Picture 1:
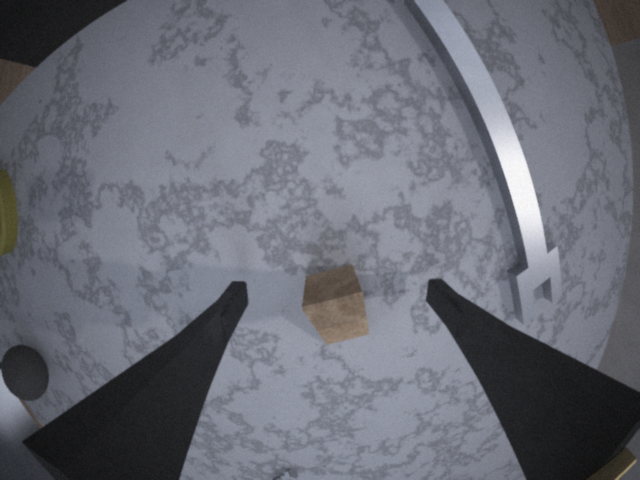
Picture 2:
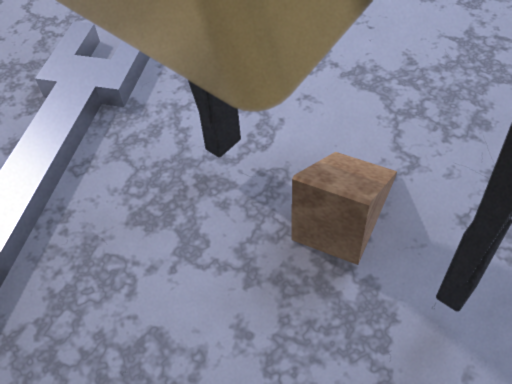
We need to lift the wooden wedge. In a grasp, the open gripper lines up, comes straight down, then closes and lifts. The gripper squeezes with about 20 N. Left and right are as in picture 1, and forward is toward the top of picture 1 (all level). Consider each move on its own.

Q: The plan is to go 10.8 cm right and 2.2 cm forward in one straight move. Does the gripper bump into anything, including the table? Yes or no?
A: Yes

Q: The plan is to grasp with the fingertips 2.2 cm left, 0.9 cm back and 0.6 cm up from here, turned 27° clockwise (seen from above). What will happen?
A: It slips out of the fingers as they lift.

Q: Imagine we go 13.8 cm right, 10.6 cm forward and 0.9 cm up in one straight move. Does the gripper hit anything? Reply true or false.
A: false
